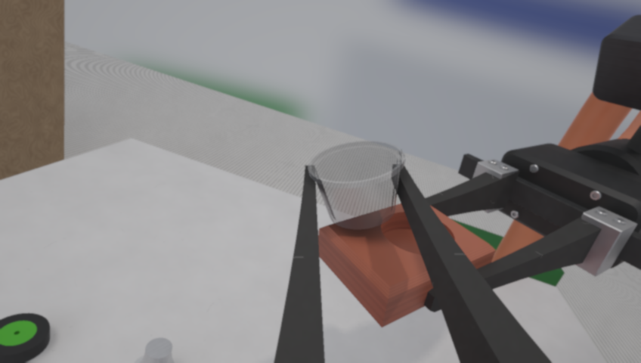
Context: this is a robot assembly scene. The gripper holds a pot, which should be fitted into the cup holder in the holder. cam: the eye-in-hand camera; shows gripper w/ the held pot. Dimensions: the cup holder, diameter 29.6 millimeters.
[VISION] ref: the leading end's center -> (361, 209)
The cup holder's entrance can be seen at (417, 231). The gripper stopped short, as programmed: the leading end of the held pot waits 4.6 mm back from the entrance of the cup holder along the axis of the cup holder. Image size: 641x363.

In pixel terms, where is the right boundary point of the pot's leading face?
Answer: (395, 210)

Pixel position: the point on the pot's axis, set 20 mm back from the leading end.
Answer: (356, 166)

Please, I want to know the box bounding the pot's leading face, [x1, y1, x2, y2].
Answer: [329, 192, 395, 229]

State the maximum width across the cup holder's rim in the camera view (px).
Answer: 76 px

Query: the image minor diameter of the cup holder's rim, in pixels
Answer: 40 px

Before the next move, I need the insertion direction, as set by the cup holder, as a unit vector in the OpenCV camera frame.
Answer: [-0.07, 0.87, 0.49]

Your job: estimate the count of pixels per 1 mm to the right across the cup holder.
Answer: 2.6

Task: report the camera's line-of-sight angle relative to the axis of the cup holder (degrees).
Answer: 57°

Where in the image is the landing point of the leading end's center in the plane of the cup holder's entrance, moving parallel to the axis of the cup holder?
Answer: (360, 218)

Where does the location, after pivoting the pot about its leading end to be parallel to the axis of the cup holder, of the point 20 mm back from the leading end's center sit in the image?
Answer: (368, 166)

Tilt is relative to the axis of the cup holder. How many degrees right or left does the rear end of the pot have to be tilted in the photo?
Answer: 13° right.

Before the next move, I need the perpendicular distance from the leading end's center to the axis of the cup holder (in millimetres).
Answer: 23.7 mm
